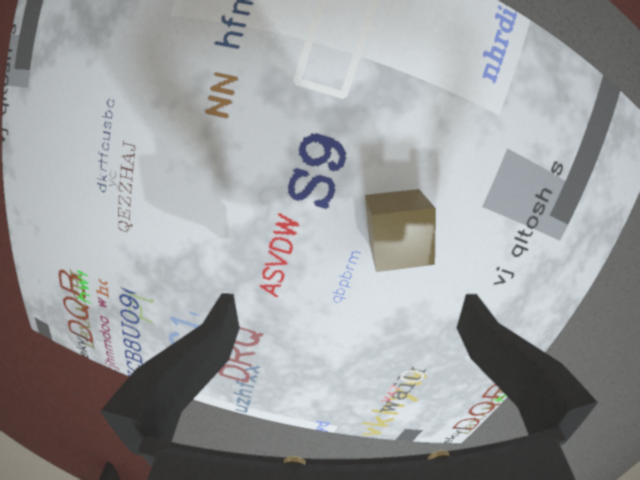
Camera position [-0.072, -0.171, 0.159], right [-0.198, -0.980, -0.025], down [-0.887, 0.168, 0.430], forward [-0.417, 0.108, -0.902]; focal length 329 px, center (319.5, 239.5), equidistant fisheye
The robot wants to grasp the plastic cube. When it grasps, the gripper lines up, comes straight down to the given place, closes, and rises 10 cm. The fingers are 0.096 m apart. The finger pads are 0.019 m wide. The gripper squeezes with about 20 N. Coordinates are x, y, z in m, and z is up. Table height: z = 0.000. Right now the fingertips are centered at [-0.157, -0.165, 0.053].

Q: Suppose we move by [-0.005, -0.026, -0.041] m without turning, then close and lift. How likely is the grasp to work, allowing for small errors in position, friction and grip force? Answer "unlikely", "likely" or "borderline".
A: borderline

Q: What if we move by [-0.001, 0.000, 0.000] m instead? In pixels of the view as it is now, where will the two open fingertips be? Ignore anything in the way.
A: [237, 313] and [460, 313]

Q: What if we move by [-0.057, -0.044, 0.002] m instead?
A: [359, 390] and [526, 374]

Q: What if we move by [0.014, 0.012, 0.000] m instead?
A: [200, 288] and [434, 291]
